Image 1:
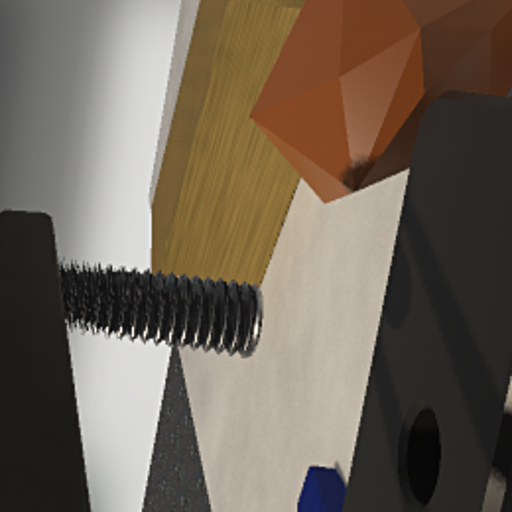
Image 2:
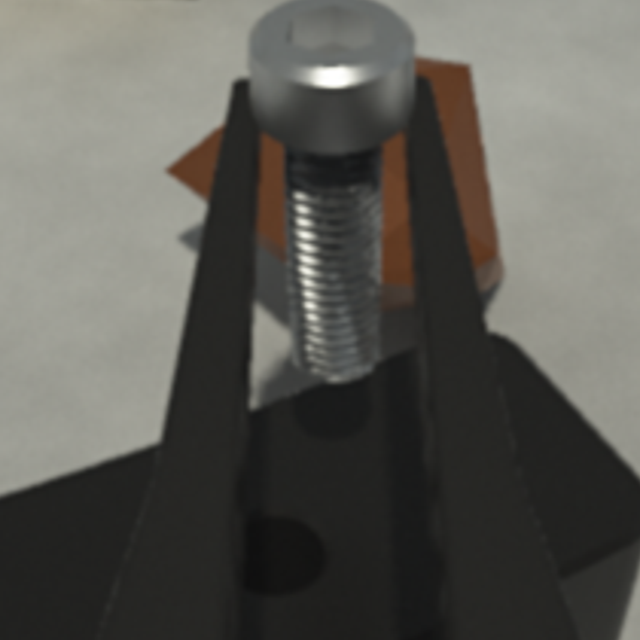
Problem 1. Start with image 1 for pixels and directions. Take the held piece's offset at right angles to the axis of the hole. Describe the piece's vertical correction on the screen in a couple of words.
Move it down
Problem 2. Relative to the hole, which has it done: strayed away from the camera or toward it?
away
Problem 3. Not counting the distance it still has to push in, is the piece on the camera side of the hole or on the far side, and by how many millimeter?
On the far side, 3.4 mm.
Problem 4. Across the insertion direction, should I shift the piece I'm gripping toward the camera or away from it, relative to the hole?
I should shift it toward the camera.
